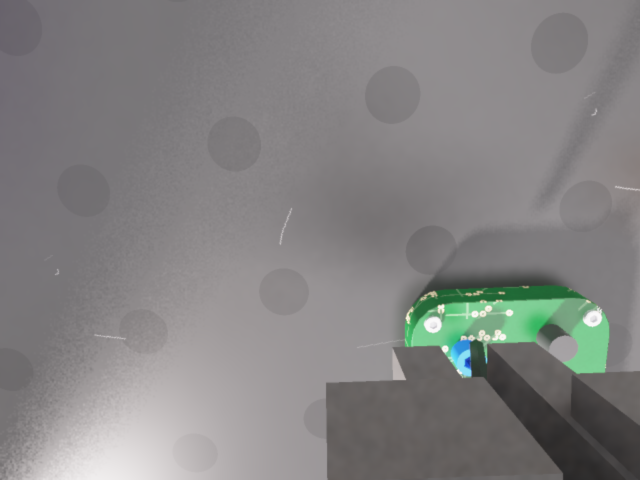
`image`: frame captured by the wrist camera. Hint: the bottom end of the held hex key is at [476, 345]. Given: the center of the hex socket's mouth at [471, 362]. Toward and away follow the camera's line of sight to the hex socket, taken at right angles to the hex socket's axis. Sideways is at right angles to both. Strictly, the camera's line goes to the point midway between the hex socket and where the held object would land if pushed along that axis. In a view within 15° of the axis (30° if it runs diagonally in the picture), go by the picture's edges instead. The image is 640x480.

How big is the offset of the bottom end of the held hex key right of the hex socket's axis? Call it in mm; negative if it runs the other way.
3.3

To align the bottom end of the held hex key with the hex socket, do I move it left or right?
left

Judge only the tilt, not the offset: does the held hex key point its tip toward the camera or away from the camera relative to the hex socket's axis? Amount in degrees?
21° away

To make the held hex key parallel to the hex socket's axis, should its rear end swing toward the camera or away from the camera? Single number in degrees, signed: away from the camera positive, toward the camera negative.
21

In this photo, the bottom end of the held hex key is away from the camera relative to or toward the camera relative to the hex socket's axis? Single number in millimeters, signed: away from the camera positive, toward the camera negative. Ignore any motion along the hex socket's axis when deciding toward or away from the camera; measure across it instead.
-5.2

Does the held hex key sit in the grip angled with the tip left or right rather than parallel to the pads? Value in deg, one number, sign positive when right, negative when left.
17

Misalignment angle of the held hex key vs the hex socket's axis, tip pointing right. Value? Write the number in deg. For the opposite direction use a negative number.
7

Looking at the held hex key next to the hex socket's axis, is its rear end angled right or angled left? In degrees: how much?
7° left
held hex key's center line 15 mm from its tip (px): [478, 362]
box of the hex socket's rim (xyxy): [465, 356, 478, 369]
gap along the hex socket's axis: 2.7 mm
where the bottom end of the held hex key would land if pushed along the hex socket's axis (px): [472, 340]
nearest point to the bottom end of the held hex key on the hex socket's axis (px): [475, 368]
